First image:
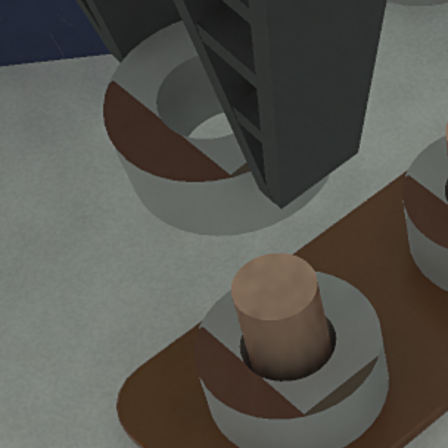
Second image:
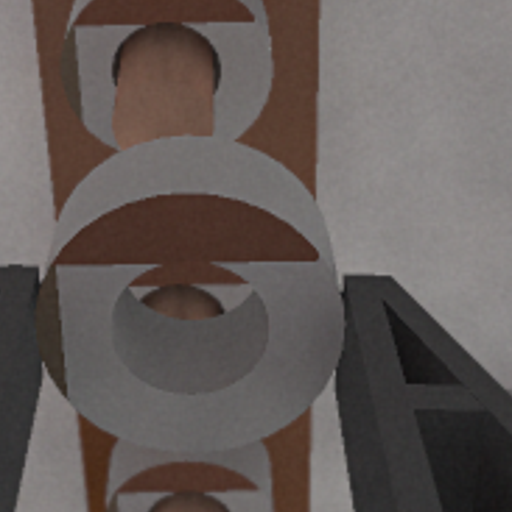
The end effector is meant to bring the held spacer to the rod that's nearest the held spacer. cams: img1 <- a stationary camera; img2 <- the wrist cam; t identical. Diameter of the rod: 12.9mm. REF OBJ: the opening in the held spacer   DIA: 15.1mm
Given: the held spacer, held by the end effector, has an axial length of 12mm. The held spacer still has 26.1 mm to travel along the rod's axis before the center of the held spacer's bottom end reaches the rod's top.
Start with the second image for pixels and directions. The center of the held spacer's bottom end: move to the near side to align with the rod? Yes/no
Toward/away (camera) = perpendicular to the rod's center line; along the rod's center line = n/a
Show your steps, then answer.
The second image: leading end at [191, 259], rod at [163, 124]
The first image: leading end at [235, 151], rod at [274, 286]
Let g be the gap along the axis, d the offset away from the second image's camera, and s the offset to the right in the second image
s ≈ 3.9 mm
In the second image it looks 14.0 mm out along the axis: 0.51 g + 0.86 d - 0.02 s = 14.0
In the first image it looks -0.8 mm across the axis (right is positive): 0.9 d - 0.43 s = -0.8
Solving: g = 26.0 mm, d = 1.0 mm
Final answer: yes

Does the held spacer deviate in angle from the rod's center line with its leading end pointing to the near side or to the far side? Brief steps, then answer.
Leading end at [191, 259]
10 mm back along its center line: [190, 315]
If it were straight, that would be at [190, 323]
The difference has a component of 7.6 px to the near side
At about 8.08 px/mm, that's 7.6 / 8.08 = 0.9 mm
Its rear end leans asin(0.9 / 10) = 5° that way, so its leading end points to the far side
Final answer: far side

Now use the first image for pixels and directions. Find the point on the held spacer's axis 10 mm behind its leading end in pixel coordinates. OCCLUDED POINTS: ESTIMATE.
[217, 105]

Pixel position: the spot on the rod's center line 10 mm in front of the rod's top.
[264, 244]

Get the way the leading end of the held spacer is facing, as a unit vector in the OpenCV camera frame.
[0.03, 0.51, 0.86]

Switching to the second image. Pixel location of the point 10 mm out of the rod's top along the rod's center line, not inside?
[160, 167]

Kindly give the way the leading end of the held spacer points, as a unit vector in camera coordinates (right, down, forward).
[0.02, -0.36, 0.93]

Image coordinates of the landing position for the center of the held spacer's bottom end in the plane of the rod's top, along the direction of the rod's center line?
[193, 132]

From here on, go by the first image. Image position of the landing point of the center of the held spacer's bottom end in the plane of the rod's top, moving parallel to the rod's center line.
[264, 267]

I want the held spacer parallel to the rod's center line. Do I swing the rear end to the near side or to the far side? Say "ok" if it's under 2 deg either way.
far side

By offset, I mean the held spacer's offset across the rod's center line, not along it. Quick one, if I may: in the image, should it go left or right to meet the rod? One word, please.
right

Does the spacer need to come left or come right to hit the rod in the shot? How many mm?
Right, 0.8 mm
